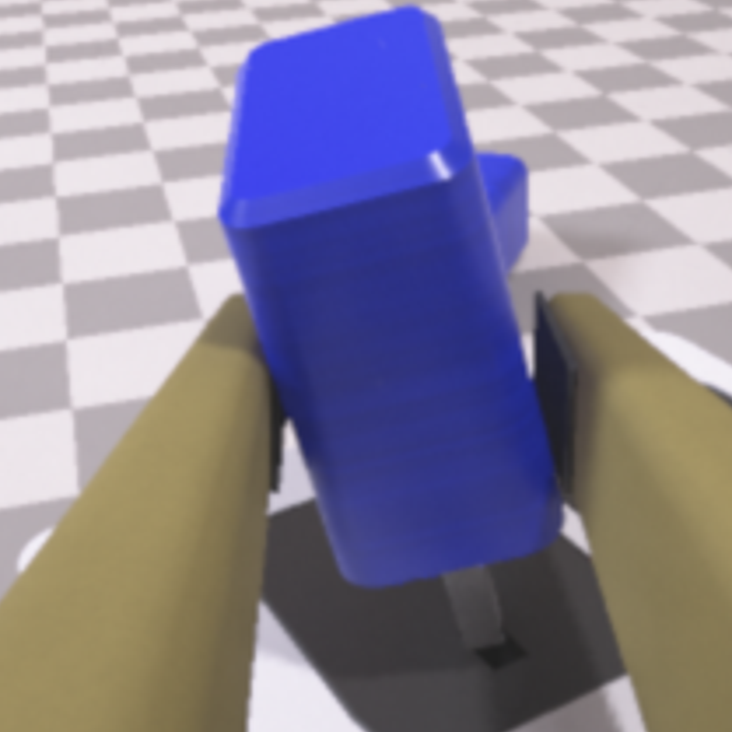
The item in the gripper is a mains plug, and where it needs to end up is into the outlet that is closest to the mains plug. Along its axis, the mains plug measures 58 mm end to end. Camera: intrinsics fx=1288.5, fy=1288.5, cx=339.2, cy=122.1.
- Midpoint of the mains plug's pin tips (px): (470, 551)
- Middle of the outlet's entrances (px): (434, 584)
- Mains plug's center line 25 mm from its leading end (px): (418, 370)
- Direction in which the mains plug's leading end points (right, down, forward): [0.26, 0.88, 0.39]
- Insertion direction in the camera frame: [0.05, 0.95, 0.31]
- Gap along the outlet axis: 1.8 mm
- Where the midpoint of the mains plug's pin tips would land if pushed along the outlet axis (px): (471, 564)
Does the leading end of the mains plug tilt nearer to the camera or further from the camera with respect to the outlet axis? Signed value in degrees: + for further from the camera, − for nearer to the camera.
7
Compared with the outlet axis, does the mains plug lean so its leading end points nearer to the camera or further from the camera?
Further
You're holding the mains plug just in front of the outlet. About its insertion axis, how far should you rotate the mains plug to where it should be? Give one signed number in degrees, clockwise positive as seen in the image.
-28°
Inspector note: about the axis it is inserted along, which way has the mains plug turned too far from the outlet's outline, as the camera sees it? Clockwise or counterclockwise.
clockwise
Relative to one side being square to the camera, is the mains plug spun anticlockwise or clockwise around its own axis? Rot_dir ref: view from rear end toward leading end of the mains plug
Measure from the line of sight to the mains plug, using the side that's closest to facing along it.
Clockwise
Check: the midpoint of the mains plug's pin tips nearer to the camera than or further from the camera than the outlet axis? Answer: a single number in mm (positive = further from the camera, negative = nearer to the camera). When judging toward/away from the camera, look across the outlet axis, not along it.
3.3
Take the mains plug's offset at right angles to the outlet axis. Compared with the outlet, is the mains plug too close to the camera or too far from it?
Too far
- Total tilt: 13 degrees
